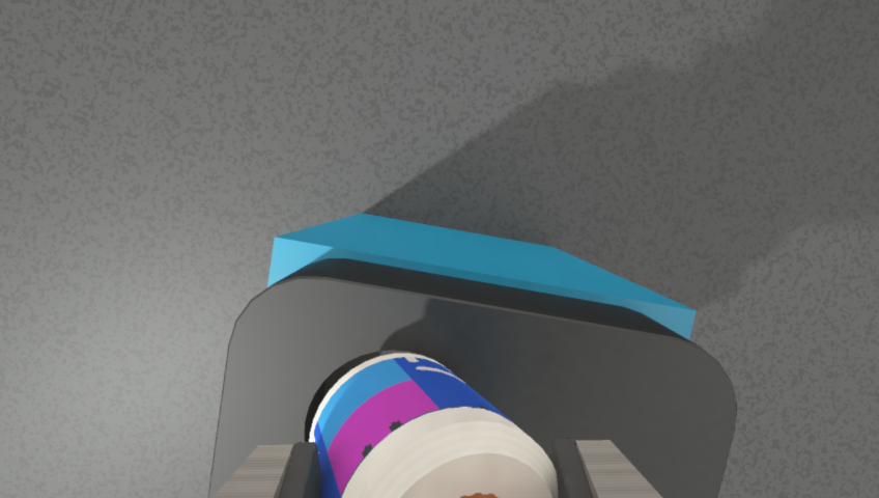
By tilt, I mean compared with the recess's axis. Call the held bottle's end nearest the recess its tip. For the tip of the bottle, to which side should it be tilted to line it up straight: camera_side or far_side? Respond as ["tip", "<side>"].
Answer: ["tip", "camera_side"]
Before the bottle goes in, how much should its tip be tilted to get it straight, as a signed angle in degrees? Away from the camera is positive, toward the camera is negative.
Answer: -5°
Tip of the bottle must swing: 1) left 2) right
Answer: 2
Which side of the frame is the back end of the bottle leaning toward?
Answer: Right
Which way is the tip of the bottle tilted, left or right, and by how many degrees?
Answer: Left, 19 degrees
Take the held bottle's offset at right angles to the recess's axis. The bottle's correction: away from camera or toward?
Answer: Away from the camera.
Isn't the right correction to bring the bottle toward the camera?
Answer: No
